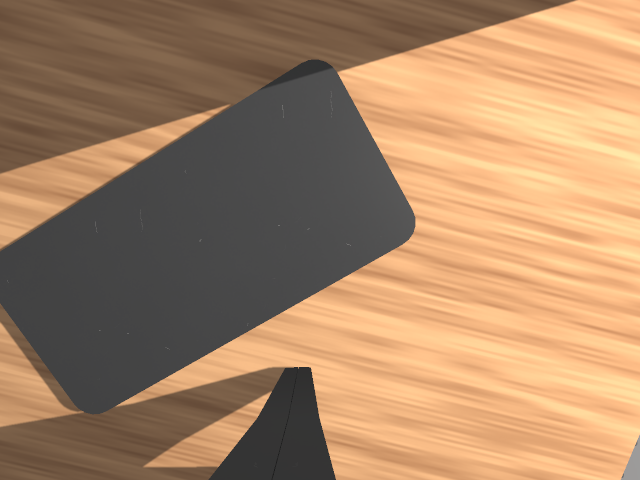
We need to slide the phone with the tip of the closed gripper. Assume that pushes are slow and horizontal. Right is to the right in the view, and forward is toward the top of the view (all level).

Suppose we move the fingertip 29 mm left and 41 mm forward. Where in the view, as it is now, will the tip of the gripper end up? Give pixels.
[213, 260]

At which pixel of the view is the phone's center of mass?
[200, 248]

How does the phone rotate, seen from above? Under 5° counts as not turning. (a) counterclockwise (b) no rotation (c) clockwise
b

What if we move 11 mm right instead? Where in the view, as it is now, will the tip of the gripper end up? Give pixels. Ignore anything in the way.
[328, 371]

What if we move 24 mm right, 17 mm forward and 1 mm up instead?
[364, 326]

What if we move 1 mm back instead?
[298, 374]

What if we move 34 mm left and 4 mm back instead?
[206, 382]

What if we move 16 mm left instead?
[254, 371]
